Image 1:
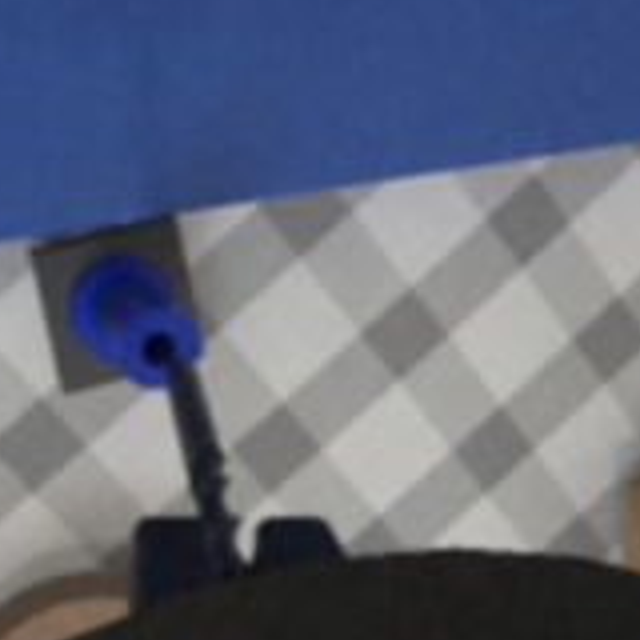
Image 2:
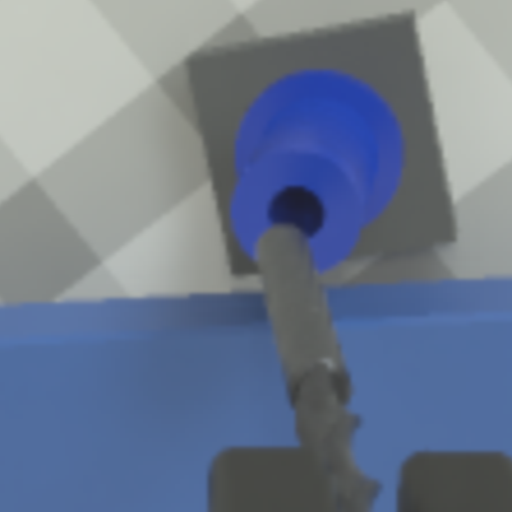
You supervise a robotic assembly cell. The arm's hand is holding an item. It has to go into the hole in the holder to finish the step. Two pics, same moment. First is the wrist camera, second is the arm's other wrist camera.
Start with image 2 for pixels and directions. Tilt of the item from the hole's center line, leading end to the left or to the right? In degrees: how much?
left, 10°
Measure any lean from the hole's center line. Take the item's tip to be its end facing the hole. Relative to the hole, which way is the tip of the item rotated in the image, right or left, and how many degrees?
Left, 10 degrees
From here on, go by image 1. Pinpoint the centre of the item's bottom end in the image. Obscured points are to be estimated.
(180, 374)
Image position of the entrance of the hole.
(159, 349)
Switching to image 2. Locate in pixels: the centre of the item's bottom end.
(282, 249)
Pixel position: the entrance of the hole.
(296, 213)
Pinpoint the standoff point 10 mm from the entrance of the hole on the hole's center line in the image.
(282, 249)
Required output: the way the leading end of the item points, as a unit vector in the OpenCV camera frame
[0.03, -0.24, 0.97]
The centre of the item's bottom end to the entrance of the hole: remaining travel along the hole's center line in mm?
10.1 mm
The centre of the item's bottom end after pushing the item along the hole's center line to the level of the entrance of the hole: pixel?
(296, 213)
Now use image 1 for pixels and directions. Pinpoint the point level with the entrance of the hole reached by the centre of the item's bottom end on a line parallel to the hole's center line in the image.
(158, 349)
